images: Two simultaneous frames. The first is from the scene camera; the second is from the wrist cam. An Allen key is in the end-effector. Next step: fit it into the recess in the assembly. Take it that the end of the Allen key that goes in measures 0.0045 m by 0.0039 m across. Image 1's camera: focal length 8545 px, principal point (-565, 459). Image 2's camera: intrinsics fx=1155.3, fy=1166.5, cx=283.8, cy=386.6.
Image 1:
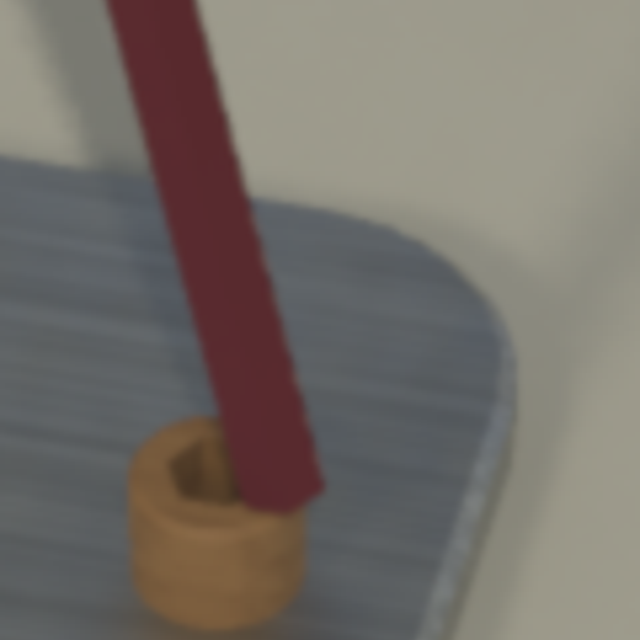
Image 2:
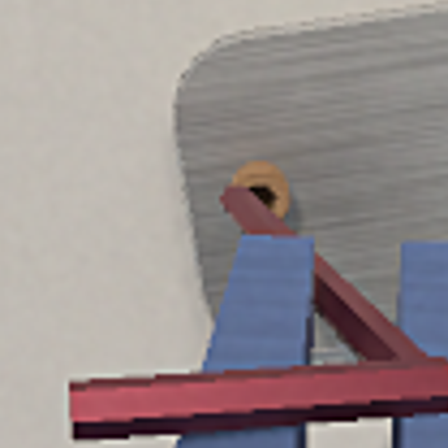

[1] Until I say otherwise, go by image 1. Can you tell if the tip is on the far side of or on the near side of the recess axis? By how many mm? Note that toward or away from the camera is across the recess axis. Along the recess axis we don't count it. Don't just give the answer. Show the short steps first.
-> Image 1: tip at (283, 488), recess at (216, 471)
Image 2: tip at (234, 198), recess at (260, 200)
Let g be the gap along the axis, d the offset away from image 1's camera, and s the offset to the right in image 1
s ≈ 3.1 mm
In image 1 it looks -0.8 mm out along the axis: 0.7 g + 0.71 d = -0.8
In image 2 it looks -0.5 mm out along the axis: 0.22 g + 0.92 d + 0.32 s = -0.5
Solving: g = 0.7 mm, d = -1.8 mm
So: Near side, 1.8 mm

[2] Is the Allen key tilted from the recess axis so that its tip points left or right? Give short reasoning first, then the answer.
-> Tip at (283, 488)
20 mm back along its center line: (197, 171)
If it were straight, that would be at (281, 178)
The difference has a component of 83.8 px left
At about 22.2 px/mm, that's 83.8 / 22.2 = 3.8 mm
Its back end leans asin(3.8 / 20) = 11° that way, so its tip points right
So: Right

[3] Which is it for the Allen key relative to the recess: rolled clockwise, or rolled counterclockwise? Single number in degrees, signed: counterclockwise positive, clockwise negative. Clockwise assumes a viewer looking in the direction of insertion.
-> -9

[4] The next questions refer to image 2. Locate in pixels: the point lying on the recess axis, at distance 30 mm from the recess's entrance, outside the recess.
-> (264, 259)

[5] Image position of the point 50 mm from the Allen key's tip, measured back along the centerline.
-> (330, 296)

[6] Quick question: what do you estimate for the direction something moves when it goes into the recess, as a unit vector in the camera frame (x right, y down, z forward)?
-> [-0.03, -0.37, 0.93]

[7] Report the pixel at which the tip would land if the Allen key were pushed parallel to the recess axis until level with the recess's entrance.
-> (234, 198)

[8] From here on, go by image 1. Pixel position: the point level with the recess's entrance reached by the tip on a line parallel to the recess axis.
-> (283, 496)
